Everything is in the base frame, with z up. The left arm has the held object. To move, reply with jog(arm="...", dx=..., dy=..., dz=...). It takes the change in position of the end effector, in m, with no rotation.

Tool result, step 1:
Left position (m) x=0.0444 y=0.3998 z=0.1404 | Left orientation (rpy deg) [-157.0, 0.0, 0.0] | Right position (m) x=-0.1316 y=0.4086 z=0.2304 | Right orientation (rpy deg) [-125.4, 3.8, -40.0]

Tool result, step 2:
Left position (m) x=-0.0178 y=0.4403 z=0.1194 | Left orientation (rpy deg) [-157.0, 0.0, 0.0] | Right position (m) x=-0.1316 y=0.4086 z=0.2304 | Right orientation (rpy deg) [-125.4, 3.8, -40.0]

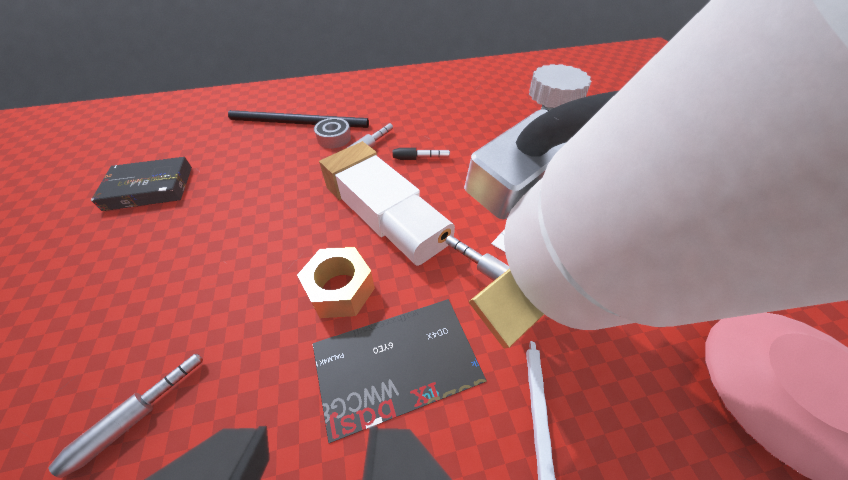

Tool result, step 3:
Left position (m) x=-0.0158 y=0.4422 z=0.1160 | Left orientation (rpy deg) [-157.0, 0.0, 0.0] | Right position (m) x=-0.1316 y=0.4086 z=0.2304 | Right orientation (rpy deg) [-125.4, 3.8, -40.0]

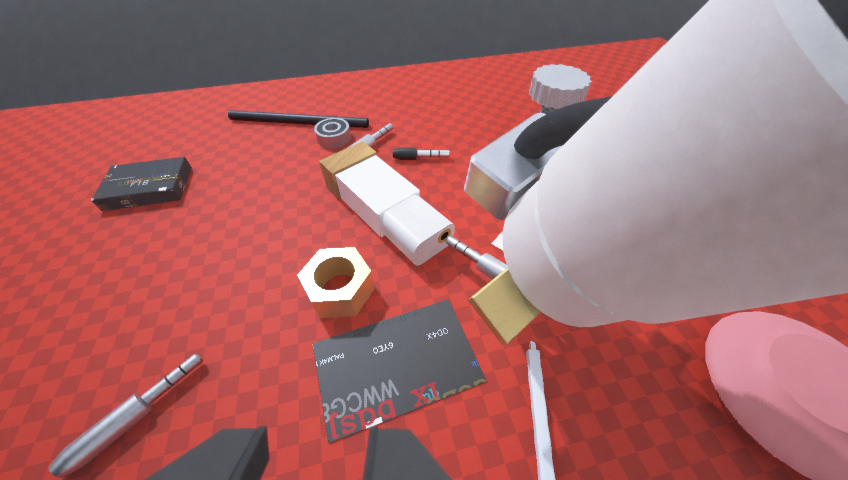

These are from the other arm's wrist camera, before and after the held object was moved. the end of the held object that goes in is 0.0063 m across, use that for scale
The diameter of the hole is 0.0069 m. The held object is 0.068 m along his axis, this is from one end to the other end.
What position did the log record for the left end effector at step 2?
x=-0.0178 y=0.4403 z=0.1194
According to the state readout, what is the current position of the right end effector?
x=-0.1316 y=0.4086 z=0.2304
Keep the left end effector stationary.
jog(arm="left", dx=0.0000, dy=0.0000, dz=0.0000)
